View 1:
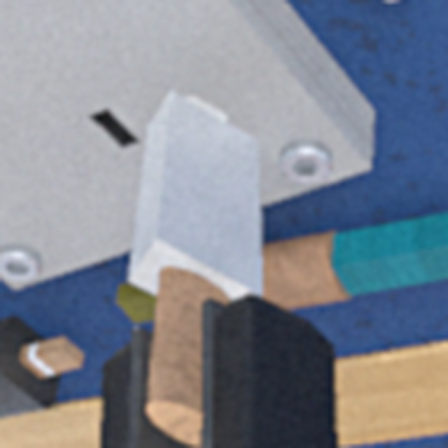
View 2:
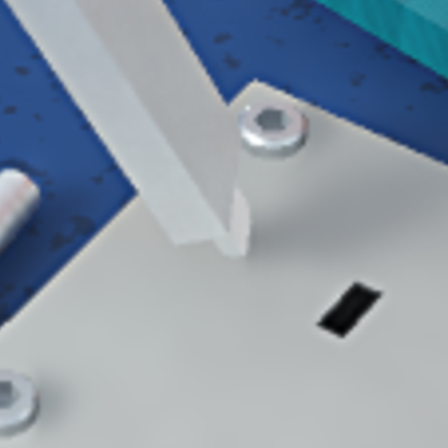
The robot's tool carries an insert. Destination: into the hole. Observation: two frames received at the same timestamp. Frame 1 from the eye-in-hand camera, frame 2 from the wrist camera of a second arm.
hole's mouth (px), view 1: (115, 128)
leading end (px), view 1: (204, 107)
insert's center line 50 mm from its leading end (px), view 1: (193, 346)
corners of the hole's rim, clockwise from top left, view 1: (91, 116), (107, 110), (138, 140), (122, 146)
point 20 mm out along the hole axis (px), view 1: (90, 269)
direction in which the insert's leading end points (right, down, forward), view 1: [0.01, -0.52, 0.86]
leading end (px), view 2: (242, 239)
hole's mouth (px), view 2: (349, 309)
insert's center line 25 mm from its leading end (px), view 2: (117, 47)
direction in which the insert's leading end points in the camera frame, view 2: [0.45, 0.46, 0.76]
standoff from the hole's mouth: 1 mm
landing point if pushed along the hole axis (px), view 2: (242, 244)
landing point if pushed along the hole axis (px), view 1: (204, 103)
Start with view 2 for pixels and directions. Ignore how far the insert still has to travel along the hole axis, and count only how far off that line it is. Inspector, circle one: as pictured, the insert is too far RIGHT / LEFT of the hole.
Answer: Left
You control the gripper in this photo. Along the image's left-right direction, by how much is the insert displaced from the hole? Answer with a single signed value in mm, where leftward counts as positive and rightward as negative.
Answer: +10 mm
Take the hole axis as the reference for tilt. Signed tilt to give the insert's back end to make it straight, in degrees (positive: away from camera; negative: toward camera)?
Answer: +8°
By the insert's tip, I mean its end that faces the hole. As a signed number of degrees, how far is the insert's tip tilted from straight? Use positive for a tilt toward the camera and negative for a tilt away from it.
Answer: -8°
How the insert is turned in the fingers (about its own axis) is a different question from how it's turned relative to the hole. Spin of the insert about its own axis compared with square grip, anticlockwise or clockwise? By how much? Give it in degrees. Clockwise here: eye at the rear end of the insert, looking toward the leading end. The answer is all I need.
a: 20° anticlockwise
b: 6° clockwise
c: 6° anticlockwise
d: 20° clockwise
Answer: a
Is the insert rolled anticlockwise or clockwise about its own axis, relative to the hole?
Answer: anticlockwise
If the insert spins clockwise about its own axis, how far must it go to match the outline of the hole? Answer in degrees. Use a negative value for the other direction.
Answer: 26
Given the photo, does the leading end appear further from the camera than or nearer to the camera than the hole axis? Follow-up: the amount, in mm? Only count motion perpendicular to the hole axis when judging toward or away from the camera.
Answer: further, 7 mm
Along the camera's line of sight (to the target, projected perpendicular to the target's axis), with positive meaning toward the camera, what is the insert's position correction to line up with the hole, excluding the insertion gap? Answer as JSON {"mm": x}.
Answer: {"mm": 7}
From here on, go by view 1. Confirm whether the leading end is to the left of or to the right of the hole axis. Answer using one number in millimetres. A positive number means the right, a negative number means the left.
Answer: 10
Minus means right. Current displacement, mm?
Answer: -10 mm
